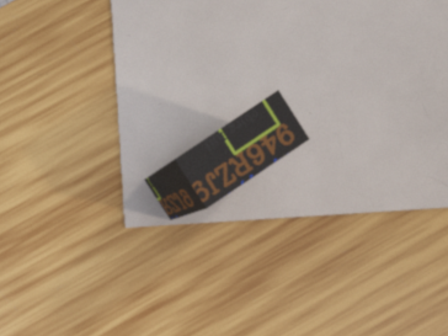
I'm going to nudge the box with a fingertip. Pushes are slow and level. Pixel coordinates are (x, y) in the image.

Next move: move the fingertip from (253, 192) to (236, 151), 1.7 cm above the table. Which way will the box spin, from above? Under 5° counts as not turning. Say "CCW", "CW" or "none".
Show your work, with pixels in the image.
In the image, it goes mostly up.
The center of mass is at (219, 161). Projected to the push's height, it's at (211, 165).
The push's line passes right of the center of mass.
Pushing up, right of the center of mass, turns it counterclockwise.
Answer: CCW
